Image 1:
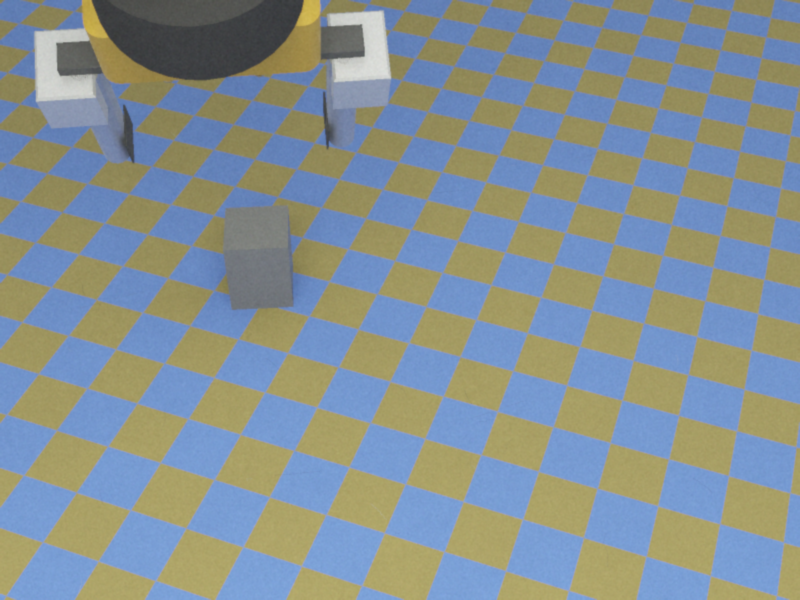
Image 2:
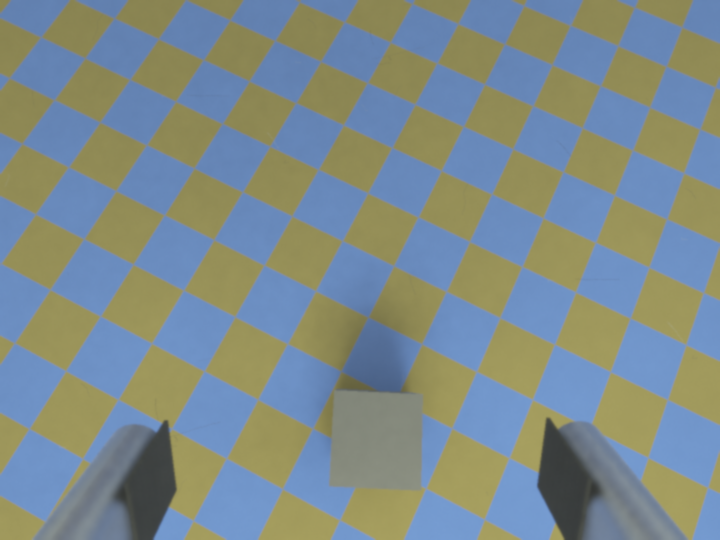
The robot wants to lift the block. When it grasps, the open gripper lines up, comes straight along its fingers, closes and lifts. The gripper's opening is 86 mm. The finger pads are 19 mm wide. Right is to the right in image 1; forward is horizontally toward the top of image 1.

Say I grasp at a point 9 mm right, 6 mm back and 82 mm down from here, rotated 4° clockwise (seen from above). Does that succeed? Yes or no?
Yes
